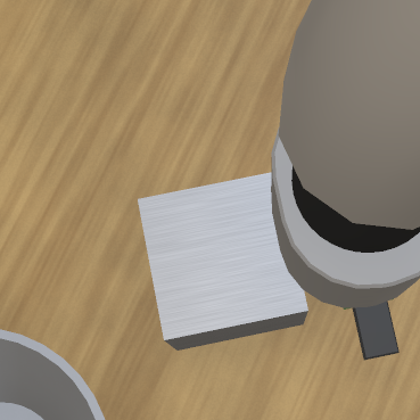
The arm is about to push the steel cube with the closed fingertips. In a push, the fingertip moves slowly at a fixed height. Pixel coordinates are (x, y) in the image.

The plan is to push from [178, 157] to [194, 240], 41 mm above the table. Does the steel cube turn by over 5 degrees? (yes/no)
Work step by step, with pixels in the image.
In the image, it goes mostly down.
The center of mass is at [225, 265]. Projected to the push's height, it's at [223, 260].
The push's line passes left of the center of mass.
Pushing down, left of the center of mass, turns it counterclockwise.
Answer: yes
